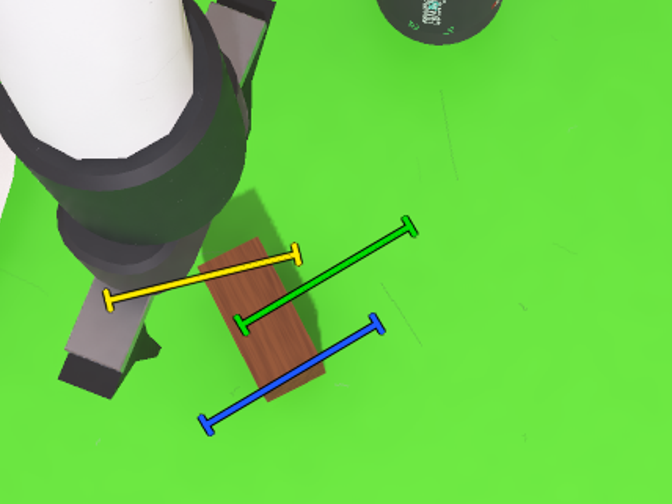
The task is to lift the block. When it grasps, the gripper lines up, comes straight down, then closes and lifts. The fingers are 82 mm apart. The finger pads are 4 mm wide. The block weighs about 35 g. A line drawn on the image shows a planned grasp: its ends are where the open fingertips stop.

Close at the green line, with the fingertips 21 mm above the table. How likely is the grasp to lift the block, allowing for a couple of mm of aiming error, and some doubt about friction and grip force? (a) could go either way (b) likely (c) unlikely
c
